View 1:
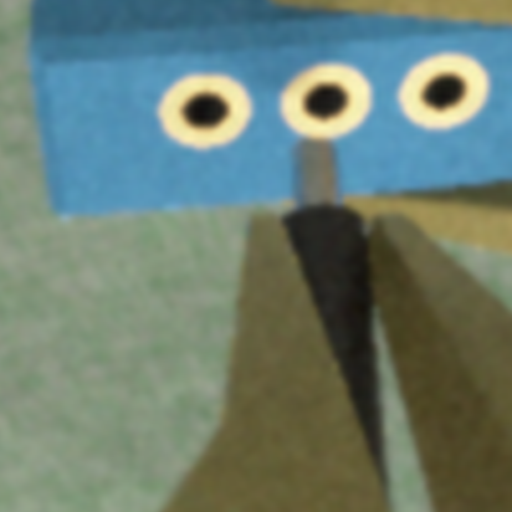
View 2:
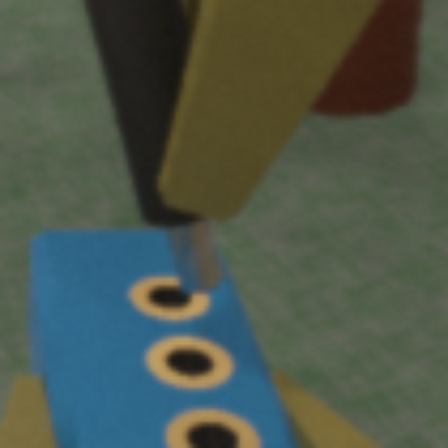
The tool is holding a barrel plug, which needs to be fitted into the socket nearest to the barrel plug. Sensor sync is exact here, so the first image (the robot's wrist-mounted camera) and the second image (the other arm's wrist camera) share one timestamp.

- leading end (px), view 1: [313, 144]
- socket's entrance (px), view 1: [326, 101]
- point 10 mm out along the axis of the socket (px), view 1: [338, 153]
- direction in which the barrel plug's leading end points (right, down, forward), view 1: [0.03, -0.76, 0.65]
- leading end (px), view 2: [202, 285]
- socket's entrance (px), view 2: [189, 362]
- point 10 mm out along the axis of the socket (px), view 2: [199, 292]
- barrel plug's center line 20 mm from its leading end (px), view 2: [166, 134]
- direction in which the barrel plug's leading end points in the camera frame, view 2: [0.29, 0.86, 0.42]
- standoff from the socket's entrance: 9.2 mm
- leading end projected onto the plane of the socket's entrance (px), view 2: [193, 349]
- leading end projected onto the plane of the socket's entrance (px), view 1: [303, 96]
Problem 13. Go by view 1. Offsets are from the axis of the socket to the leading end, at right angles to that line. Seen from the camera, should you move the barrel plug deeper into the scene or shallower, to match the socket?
Deeper
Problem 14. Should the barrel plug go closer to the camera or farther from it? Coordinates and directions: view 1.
Farther
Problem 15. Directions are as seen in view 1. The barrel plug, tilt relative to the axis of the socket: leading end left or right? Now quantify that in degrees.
6 degrees right
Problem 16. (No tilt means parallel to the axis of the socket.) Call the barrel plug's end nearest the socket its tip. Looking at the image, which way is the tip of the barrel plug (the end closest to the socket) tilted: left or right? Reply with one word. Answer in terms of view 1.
right
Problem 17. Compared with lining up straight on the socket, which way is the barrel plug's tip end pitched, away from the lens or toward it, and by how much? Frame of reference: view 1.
Toward the lens, 16°
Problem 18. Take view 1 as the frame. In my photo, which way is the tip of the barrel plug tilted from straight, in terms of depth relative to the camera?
Toward the camera
